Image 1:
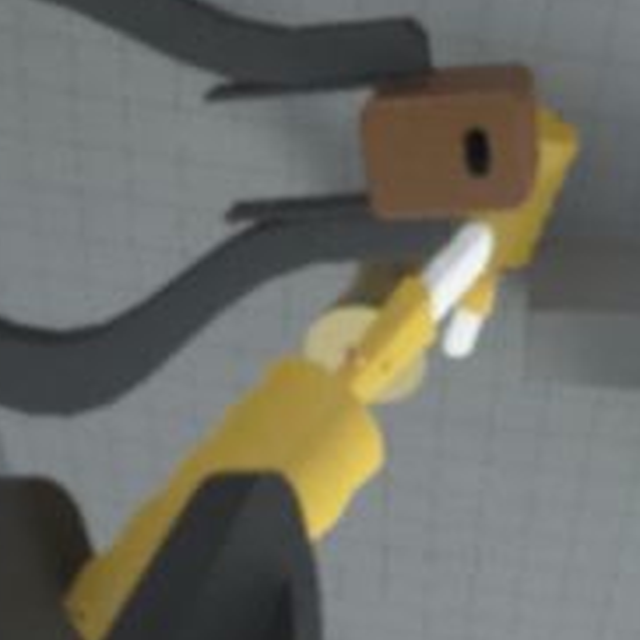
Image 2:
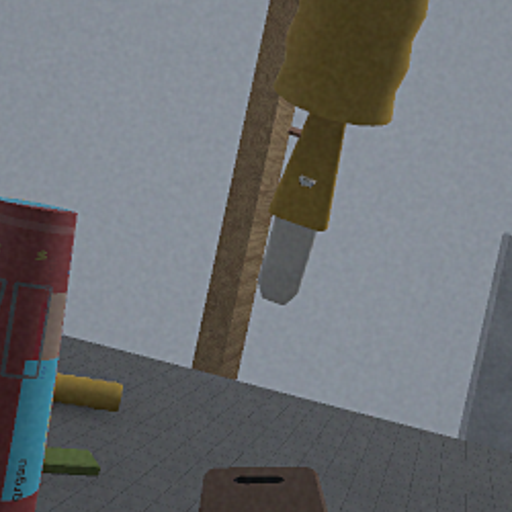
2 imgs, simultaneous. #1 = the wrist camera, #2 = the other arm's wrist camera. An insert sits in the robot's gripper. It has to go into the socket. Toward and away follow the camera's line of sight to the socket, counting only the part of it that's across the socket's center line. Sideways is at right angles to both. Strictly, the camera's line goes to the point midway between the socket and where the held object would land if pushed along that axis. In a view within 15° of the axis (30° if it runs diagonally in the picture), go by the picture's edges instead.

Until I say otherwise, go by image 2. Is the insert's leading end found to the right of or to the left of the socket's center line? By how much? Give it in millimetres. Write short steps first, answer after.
Tip at (274, 299), socket at (258, 479)
Gap along the axis ≈ 22.6 mm
Pushed straight in, it lands at (274, 471)
Its miss has a component of 15.9 px to the right
Scale that way ≈ 7.74 px/mm
Offset = 15.9 / 7.74 = 2.1 mm
So: right, 2.1 mm
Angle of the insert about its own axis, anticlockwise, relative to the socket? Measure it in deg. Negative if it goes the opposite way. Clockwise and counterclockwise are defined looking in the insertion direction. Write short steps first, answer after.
Across its tip, its midline runs from (261, 294) to (286, 303)
Matched to the socket, that would run from (261, 296) to (286, 302)
So it's rolled about 14° clockwise
So: -14
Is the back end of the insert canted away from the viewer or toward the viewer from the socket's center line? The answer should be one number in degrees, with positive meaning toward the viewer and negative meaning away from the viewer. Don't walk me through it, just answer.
27
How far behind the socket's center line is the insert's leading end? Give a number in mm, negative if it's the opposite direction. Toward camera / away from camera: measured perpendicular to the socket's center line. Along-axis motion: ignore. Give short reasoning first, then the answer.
Image 2: tip at (274, 299), socket at (258, 479)
Image 1: tip at (484, 236), socket at (477, 153)
Let g be the gap along the axis, d the offset away from image 2's camera, and s the offset to the right in image 2
s ≈ 2.1 mm
In image 2 it looks 22.6 mm out along the axis: 0.95 g + 0.3 d = 22.6
In image 1 it looks 4.0 mm across the axis (right is positive): 0.9 d + 0.44 s = 4.0
Solving: g = 22.7 mm, d = 3.4 mm
So: 3.4
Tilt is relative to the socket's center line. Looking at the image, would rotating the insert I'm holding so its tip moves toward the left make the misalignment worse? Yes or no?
Yes
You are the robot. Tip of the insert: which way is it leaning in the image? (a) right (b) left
b
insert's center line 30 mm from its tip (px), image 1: (313, 429)
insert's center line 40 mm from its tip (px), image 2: (360, 5)
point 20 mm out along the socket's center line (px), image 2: (258, 323)
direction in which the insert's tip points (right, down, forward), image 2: [-0.24, 0.86, 0.45]
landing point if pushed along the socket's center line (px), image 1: (506, 168)
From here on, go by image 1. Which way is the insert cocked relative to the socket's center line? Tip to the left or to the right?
right
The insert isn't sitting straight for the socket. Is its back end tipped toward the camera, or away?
Away
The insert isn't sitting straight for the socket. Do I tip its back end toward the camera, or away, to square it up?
Toward
